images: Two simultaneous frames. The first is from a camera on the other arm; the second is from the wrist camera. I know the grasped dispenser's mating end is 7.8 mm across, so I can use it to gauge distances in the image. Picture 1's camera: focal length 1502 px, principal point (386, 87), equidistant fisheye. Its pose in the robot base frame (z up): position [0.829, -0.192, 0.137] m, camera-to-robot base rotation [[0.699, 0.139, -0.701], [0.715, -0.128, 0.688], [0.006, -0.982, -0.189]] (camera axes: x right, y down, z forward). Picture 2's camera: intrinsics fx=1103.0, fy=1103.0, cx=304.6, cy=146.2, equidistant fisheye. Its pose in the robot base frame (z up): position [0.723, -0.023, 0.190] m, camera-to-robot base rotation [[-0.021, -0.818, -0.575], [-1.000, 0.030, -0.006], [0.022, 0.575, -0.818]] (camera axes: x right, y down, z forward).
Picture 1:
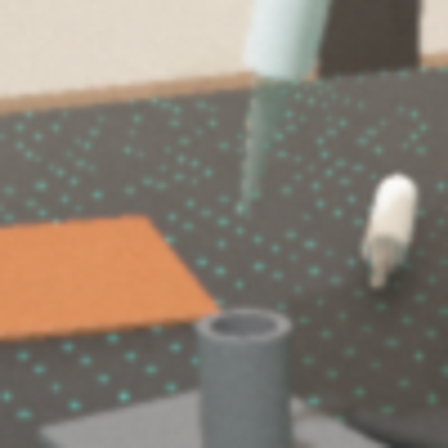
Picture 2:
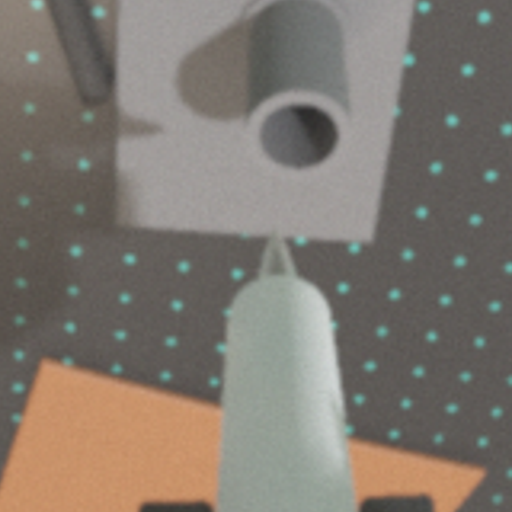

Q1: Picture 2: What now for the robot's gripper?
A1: Tilt the grasped dispenser's tail end 20 deg away from the viewer, pivoting on its leading end. Shift the grasped dispenser 4.0 mm to the right and 4.5 mm toward the viewer. Then push it straight in.
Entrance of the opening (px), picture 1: (243, 325)
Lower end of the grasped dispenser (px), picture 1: (243, 216)
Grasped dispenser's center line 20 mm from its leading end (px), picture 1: (263, 126)
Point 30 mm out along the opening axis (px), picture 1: (240, 172)
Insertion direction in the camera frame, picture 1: [-0.01, 0.98, 0.19]
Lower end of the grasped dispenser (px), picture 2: (275, 234)
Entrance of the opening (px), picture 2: (299, 136)
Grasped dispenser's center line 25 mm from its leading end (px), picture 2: (278, 296)
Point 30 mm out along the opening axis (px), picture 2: (302, 254)
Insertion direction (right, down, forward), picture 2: [-0.02, -0.57, 0.82]
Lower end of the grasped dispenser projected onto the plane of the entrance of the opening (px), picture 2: (275, 158)
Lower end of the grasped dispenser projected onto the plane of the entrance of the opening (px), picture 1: (245, 314)
